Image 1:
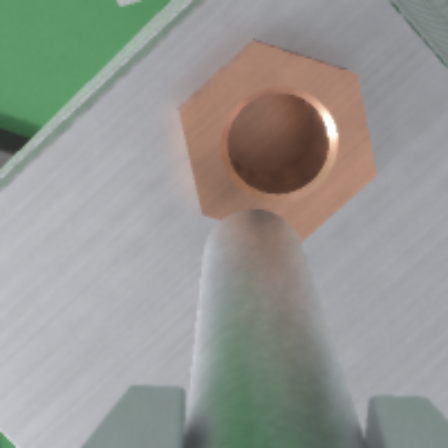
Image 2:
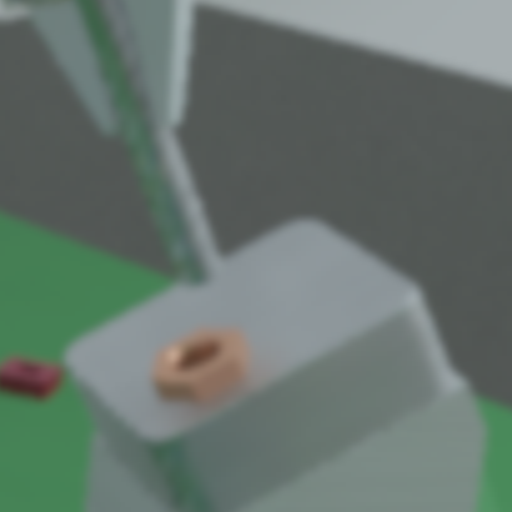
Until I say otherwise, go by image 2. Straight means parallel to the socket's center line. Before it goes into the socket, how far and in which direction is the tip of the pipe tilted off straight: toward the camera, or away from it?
3° away from the camera
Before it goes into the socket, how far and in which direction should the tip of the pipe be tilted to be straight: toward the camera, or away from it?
3° toward the camera
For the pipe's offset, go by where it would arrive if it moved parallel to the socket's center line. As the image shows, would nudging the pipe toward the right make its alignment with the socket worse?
Yes
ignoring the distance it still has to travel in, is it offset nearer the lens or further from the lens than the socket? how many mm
further from the lens, 5.7 mm
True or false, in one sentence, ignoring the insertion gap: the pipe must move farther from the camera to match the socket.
False, it must not move farther from the camera.
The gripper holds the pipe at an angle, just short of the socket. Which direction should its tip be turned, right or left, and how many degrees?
Right, 3 degrees
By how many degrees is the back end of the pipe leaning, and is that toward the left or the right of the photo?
3°, toward the right.
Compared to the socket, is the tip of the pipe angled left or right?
Left.
